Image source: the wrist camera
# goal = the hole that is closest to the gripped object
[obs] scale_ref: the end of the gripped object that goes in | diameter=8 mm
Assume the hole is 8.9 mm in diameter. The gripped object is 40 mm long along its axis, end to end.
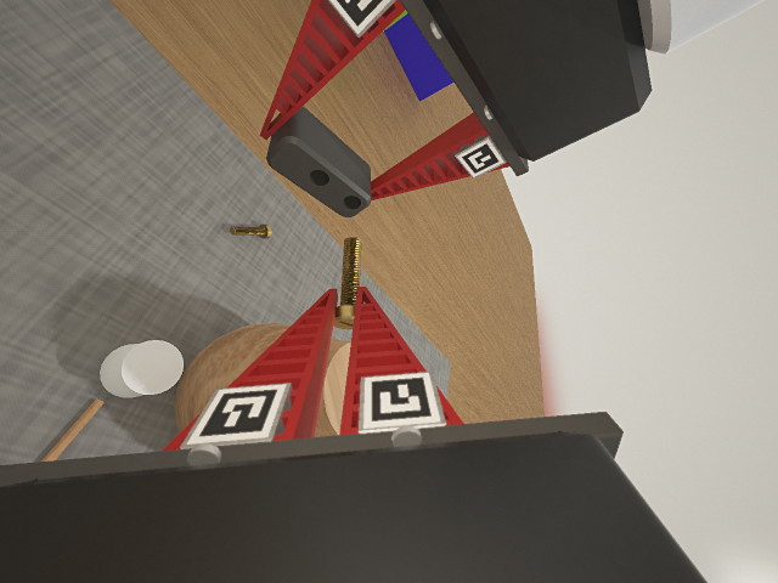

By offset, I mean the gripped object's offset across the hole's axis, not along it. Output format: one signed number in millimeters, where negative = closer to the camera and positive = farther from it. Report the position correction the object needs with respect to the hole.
2.3

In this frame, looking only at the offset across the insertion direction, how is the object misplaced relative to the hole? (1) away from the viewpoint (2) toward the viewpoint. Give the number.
2

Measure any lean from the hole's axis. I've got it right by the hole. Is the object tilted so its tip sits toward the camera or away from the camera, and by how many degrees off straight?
Tip toward the camera, 8°

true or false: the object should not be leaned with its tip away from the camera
false

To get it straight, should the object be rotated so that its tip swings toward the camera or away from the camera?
Away from the camera

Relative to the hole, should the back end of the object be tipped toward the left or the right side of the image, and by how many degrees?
Toward the right side, 2 degrees

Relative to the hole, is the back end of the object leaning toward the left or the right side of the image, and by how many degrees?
Toward the left side, 2 degrees
